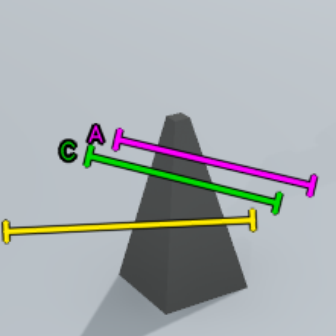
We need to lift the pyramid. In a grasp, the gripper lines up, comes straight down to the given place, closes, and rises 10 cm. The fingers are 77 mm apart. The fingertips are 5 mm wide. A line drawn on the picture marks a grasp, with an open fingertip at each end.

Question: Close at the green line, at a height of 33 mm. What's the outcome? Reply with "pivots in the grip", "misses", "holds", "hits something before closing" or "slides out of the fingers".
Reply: slides out of the fingers
